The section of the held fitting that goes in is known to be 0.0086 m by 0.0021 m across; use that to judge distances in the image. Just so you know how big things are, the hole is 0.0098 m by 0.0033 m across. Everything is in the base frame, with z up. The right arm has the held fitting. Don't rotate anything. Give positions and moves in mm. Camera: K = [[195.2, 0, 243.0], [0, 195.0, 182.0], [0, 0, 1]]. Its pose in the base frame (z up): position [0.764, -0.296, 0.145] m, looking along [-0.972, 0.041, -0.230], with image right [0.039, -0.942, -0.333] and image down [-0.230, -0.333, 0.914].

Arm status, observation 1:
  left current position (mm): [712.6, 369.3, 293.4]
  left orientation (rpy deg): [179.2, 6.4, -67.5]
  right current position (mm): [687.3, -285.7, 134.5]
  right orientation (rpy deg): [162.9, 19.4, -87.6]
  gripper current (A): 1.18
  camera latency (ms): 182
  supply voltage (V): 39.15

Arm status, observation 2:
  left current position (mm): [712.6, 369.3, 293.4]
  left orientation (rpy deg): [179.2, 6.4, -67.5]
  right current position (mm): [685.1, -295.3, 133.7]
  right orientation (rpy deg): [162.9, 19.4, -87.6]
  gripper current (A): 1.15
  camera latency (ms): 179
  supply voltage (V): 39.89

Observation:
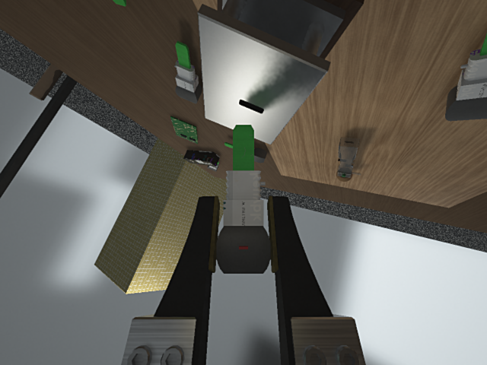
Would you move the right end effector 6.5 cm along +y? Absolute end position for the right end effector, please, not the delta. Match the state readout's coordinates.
[685.1, -230.3, 133.7]

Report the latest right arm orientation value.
[162.9, 19.4, -87.6]

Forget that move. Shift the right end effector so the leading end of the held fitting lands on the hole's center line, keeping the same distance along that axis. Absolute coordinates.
[690.8, -296.4, 133.7]
